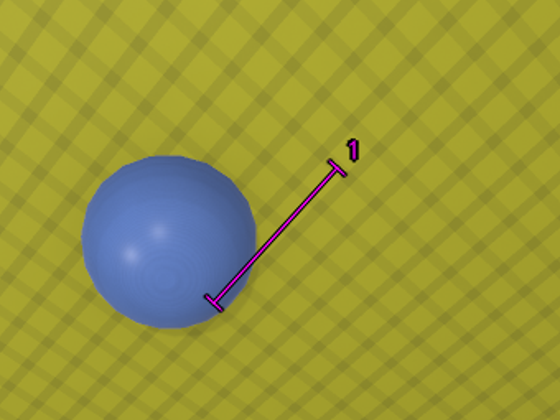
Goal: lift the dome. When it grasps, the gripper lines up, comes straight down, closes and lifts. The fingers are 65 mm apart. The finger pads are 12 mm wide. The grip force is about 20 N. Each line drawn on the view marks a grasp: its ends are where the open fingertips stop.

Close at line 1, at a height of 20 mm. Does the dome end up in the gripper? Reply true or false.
false
